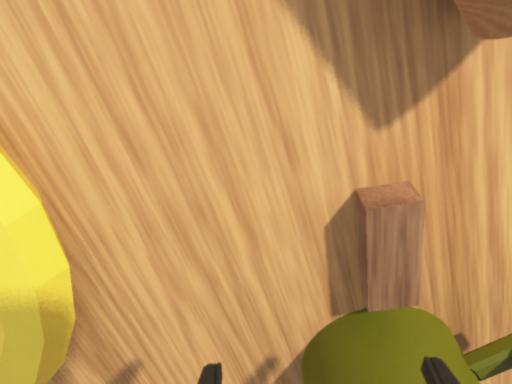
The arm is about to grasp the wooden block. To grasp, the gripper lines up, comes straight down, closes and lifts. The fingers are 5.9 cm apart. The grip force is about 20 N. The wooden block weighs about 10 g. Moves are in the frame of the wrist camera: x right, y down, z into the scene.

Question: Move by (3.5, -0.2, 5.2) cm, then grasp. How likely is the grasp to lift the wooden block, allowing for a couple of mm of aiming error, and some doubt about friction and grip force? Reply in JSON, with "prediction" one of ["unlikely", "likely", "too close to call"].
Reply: {"prediction": "too close to call"}
